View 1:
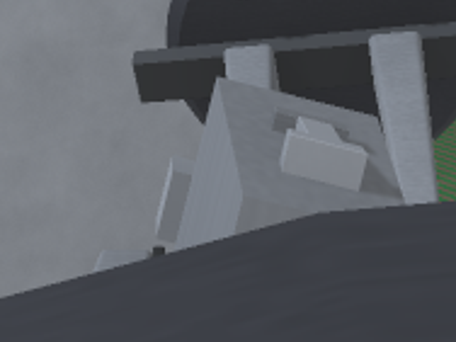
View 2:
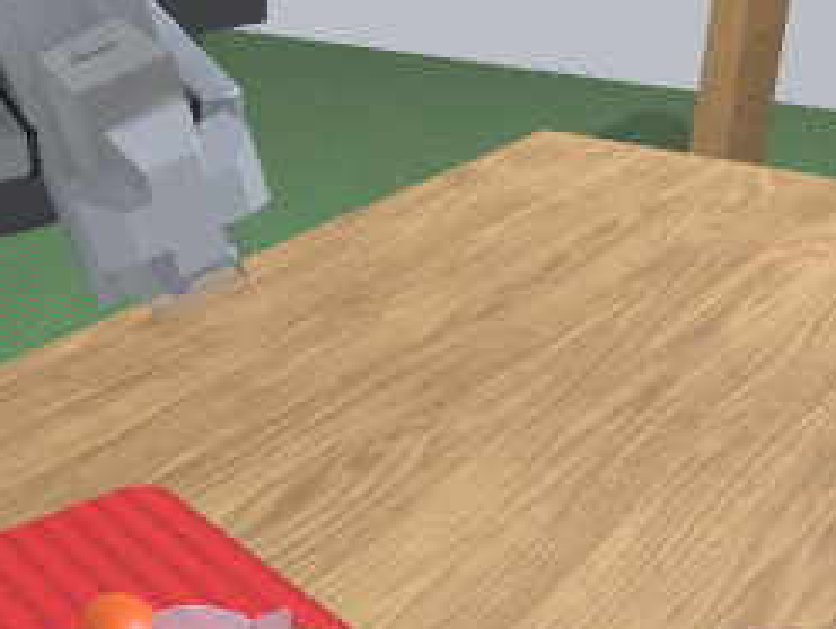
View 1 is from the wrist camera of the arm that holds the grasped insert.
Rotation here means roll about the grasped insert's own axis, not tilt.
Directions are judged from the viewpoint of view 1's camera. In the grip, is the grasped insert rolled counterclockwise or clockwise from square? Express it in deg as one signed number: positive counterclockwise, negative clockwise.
-14
